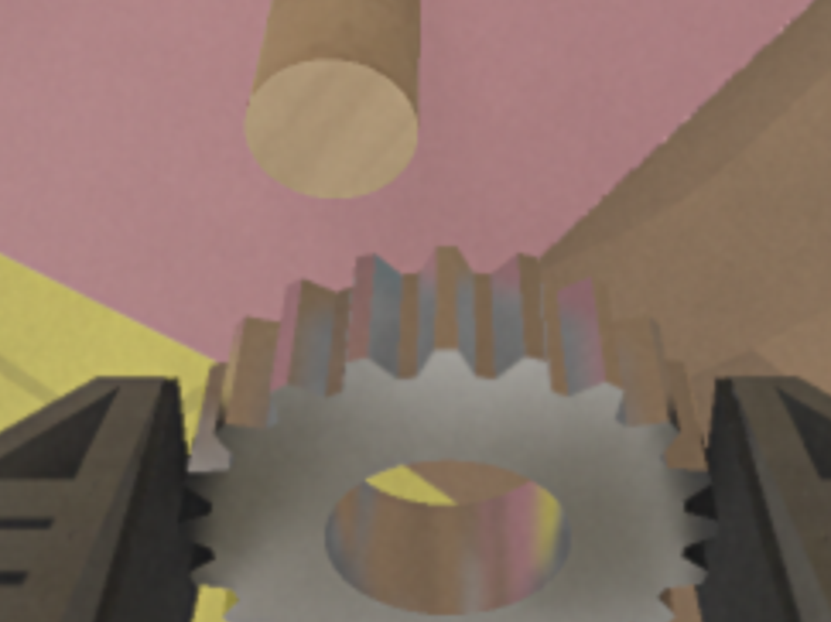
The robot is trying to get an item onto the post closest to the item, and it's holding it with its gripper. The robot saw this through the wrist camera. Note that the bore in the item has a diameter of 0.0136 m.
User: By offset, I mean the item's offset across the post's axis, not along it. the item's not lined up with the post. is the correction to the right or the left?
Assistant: to the left
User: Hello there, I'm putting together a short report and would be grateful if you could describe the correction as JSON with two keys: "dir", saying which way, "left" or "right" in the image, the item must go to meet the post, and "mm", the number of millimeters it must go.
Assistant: {"dir": "left", "mm": 8.9}
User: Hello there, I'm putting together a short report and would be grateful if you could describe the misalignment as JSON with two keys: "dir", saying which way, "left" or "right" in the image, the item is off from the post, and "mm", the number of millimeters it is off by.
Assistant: {"dir": "right", "mm": 8.9}
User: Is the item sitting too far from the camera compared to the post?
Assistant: Yes
